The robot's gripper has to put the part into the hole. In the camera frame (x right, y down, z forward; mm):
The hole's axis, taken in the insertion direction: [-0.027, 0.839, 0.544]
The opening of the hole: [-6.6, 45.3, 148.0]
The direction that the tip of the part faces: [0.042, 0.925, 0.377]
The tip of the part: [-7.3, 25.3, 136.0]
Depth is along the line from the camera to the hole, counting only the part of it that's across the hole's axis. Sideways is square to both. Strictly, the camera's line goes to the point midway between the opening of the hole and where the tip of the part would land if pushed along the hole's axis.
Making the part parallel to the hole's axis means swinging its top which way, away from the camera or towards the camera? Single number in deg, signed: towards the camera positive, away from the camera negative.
11
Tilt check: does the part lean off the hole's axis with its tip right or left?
right
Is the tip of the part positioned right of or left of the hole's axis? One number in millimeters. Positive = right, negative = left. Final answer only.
-1.3
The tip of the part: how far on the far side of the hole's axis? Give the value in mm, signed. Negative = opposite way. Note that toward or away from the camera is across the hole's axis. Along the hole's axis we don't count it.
0.9
